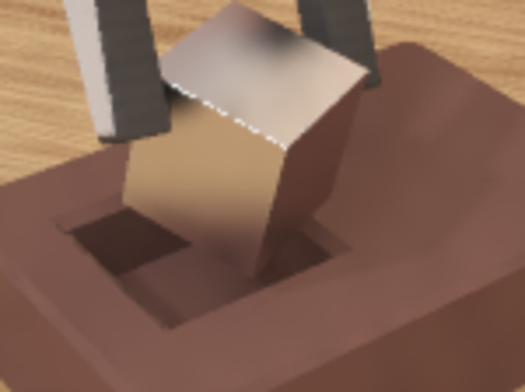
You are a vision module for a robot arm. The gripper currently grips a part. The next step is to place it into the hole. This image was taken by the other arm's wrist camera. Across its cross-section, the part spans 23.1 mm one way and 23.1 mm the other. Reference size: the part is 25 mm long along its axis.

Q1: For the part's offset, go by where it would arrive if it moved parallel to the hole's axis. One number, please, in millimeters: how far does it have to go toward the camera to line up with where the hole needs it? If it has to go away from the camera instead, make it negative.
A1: -2.4 mm
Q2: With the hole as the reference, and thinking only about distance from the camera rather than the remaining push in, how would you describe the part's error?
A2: Closer to the camera than the target
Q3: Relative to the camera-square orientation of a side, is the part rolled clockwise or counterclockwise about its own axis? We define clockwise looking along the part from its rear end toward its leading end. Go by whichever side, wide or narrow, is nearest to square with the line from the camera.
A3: clockwise
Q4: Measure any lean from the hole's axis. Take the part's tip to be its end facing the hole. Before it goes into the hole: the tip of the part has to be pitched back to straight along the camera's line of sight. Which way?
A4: Toward the lens
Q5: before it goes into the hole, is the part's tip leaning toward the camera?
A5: no
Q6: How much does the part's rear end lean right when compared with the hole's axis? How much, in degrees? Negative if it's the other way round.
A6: 10
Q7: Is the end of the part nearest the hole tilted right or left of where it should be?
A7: left
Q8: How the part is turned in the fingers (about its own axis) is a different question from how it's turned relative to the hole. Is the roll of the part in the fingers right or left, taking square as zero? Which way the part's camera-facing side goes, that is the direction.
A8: right
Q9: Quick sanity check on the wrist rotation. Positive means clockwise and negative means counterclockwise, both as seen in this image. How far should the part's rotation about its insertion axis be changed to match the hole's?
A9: 23°
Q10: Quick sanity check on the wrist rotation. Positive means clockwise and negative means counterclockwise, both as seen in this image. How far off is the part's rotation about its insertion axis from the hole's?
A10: -23°
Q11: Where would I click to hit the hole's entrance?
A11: (199, 234)
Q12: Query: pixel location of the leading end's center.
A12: (228, 200)
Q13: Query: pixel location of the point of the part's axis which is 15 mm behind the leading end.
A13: (246, 125)
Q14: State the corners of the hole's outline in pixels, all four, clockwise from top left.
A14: (65, 220), (224, 160), (335, 247), (169, 319)
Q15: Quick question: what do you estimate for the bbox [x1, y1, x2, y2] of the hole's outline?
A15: [65, 160, 335, 319]
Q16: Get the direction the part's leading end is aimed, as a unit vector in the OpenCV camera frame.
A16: [-0.20, 0.71, 0.68]
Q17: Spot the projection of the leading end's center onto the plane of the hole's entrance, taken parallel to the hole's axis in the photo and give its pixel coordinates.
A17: (229, 242)
